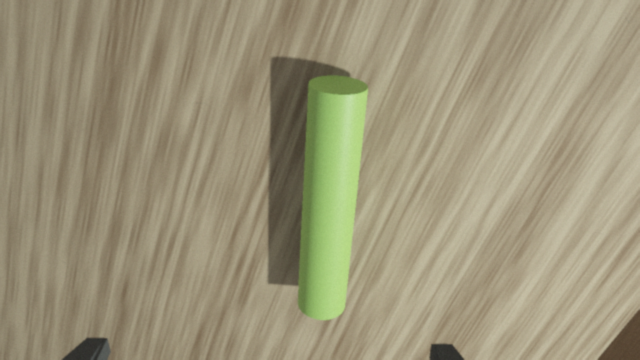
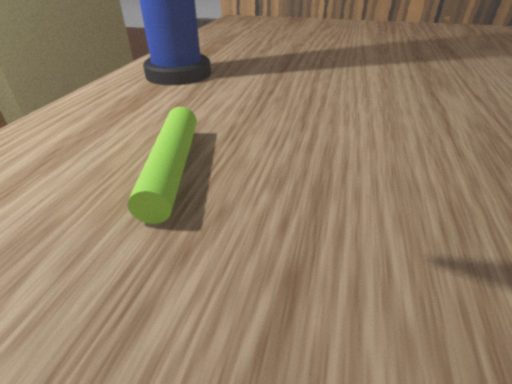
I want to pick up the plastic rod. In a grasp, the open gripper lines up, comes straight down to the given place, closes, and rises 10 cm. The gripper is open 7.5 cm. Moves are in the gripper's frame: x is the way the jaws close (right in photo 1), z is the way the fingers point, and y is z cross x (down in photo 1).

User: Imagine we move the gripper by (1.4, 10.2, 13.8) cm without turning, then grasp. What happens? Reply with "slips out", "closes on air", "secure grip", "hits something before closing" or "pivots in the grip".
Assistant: secure grip
